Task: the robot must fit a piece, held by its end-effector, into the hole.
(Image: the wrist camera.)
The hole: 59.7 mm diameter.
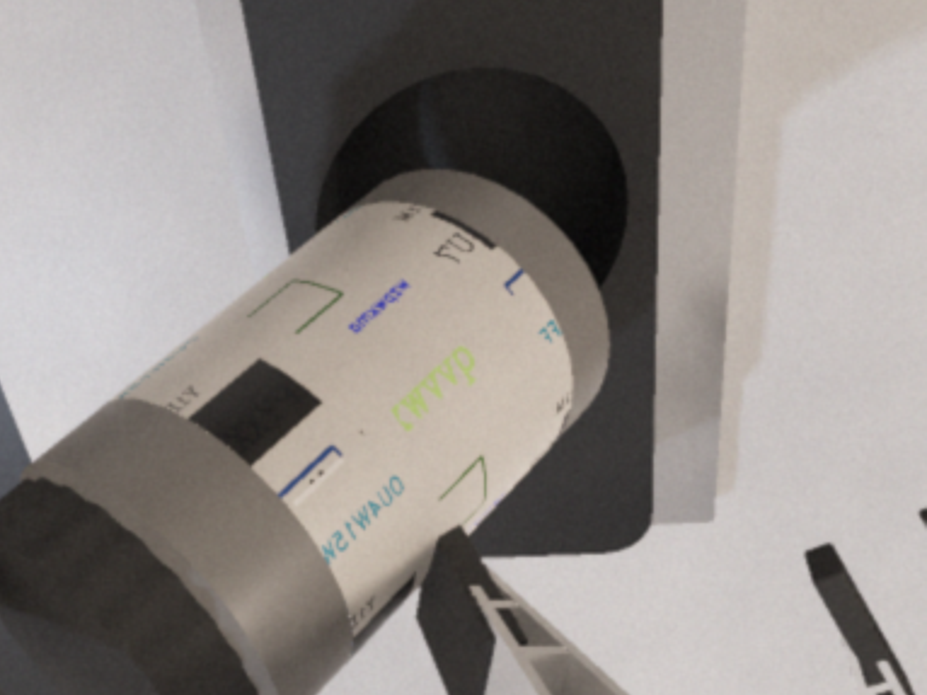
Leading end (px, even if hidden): (469, 307)

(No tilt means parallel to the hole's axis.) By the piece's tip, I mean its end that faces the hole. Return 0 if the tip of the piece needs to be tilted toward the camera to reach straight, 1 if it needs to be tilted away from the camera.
1

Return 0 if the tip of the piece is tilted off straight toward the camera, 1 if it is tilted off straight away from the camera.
0
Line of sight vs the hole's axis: 19 deg

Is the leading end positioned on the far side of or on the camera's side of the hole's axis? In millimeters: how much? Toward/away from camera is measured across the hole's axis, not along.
Far side, 9.4 mm

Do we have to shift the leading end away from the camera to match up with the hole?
No
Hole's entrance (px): (463, 228)
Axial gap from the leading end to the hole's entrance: 16.8 mm
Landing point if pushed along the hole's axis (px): (471, 273)
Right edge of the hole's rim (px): (626, 226)
